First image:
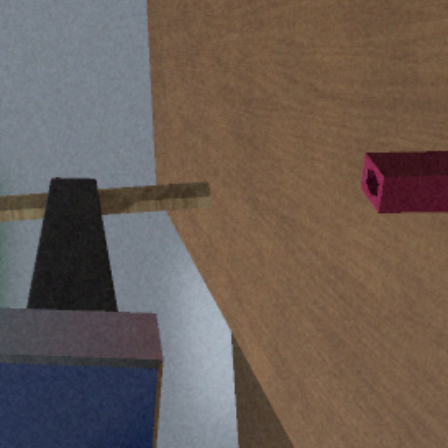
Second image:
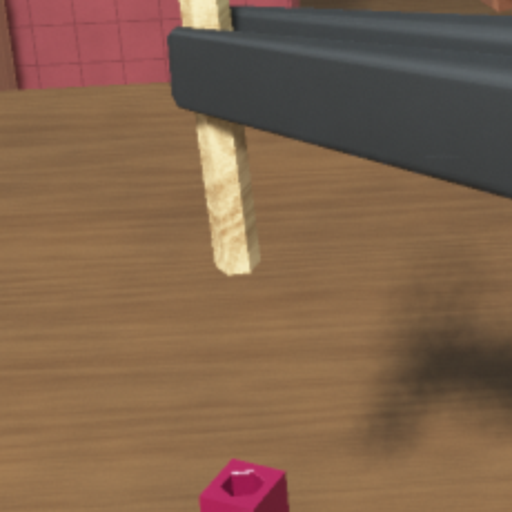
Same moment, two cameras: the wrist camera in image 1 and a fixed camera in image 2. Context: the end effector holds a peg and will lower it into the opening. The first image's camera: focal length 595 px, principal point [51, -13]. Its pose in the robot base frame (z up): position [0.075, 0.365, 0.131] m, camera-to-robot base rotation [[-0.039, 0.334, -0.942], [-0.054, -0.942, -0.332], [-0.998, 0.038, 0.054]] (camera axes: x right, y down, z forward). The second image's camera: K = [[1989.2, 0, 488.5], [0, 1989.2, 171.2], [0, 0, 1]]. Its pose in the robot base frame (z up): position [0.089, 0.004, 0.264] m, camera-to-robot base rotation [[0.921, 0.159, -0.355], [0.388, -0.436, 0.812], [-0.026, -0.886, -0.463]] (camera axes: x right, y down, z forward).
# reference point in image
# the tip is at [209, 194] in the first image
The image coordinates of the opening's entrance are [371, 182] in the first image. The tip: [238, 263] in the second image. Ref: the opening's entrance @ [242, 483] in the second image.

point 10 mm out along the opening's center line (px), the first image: [335, 183]
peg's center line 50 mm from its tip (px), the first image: [33, 206]
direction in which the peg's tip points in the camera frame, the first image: [0.99, -0.09, -0.07]
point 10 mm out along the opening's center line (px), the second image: [237, 437]
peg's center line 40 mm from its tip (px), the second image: [210, 50]
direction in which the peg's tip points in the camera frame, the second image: [0.04, 0.86, 0.51]
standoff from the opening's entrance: 46 mm
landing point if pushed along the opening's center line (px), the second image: [260, 488]
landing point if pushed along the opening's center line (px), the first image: [377, 191]
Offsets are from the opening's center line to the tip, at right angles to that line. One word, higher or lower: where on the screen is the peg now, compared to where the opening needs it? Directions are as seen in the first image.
lower
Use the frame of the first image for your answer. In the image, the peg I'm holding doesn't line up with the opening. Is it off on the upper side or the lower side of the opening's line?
lower
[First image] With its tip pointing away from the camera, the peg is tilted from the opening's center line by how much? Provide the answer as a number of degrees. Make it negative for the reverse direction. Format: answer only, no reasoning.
-1.9
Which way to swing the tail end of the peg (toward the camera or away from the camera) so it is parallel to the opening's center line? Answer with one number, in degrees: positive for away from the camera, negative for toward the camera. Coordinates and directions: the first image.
-1.9
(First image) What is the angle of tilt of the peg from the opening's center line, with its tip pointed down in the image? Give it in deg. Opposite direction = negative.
-2.8
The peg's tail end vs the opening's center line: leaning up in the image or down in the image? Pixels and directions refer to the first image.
down
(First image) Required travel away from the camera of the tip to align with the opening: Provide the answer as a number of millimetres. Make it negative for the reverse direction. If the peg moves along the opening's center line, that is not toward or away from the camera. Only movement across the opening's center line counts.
3
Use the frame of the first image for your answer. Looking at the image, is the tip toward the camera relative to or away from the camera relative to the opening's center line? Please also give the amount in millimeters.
toward, 3 mm
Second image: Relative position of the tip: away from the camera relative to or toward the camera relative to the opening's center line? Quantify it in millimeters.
toward, 2 mm
